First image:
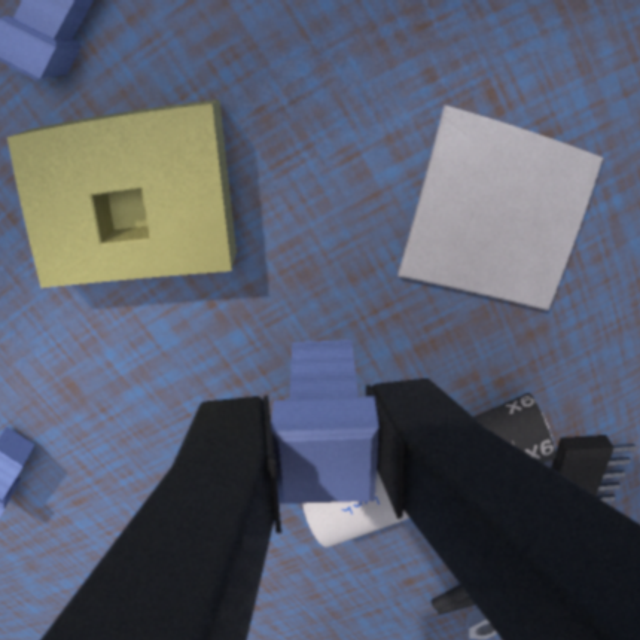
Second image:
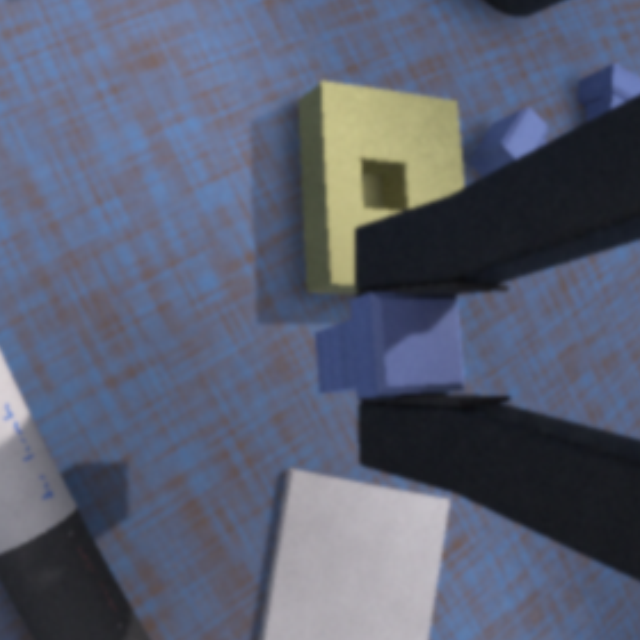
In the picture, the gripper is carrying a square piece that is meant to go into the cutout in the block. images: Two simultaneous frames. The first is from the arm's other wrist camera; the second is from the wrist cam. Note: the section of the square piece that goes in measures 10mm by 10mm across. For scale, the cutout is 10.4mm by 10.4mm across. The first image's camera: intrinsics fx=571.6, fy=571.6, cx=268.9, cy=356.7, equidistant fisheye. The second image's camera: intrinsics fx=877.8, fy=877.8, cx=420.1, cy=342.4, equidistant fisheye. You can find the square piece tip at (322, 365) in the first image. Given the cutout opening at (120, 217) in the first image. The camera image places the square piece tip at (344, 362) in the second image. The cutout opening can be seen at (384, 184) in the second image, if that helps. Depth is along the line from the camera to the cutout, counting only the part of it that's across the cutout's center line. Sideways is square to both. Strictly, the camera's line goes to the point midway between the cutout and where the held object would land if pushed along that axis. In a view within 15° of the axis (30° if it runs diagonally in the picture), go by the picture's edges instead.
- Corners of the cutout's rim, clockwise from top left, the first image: (91, 195), (140, 189), (149, 239), (100, 244)
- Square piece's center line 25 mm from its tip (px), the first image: (326, 465)
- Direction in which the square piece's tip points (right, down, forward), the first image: [0.06, -0.54, 0.84]
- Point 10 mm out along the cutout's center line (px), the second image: (410, 171)
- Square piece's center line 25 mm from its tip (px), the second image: (417, 342)
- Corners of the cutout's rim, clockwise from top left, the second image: (361, 158), (404, 162), (408, 210), (364, 207)
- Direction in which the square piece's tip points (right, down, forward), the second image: [-0.49, 0.13, 0.86]
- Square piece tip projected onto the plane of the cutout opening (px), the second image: (290, 372)
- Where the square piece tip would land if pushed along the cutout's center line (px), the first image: (318, 309)

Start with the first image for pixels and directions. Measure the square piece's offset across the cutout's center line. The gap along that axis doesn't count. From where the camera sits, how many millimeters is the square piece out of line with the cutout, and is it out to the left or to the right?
44.2 mm, to the right

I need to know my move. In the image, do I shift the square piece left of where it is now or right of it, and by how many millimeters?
Left of it, 44.2 mm

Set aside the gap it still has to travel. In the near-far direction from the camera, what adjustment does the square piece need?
Move it nearer the camera.

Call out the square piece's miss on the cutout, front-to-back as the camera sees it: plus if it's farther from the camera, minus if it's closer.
+5.9 mm

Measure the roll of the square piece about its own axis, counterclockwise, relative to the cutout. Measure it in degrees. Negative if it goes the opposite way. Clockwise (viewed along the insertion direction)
0
